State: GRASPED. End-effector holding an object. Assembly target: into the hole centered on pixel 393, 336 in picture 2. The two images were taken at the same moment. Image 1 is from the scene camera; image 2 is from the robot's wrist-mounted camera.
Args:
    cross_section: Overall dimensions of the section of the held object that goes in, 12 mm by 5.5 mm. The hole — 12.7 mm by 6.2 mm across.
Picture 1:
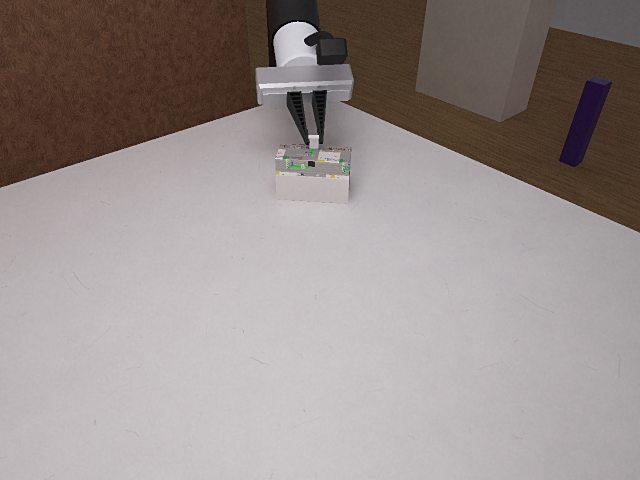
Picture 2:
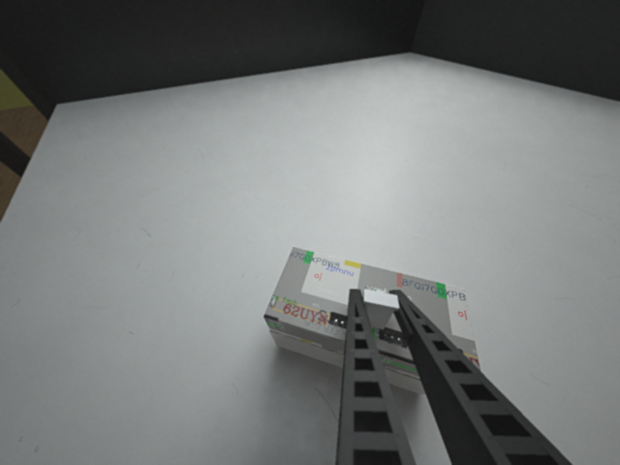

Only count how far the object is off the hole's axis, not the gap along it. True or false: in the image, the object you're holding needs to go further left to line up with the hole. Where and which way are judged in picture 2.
False

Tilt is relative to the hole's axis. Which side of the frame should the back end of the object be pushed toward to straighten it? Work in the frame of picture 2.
Left

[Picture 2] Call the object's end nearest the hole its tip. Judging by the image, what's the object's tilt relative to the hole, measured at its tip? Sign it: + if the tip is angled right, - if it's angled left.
-4°

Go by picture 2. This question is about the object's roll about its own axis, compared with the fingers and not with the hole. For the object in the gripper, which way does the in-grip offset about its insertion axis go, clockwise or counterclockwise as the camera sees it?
clockwise

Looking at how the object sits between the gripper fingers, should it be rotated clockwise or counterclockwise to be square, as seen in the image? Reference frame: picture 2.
Counterclockwise

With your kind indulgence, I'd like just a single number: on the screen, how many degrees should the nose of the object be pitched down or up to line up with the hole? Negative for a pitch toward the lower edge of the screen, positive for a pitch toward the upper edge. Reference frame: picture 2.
+12°

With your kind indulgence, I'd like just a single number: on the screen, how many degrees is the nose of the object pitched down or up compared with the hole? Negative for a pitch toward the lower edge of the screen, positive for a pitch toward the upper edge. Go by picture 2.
-12°

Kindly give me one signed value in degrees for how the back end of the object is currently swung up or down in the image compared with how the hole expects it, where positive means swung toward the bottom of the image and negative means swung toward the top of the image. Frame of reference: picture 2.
-12°

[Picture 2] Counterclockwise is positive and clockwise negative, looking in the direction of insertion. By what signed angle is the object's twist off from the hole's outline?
+5°

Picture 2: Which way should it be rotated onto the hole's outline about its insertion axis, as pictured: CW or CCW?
CW

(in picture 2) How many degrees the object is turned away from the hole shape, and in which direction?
5° counterclockwise

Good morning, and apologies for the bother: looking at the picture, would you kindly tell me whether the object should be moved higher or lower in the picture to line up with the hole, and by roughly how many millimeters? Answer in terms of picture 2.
Lower, by 6 mm

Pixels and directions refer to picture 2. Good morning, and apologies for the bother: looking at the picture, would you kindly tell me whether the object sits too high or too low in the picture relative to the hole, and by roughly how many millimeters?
Too high, by 6 mm
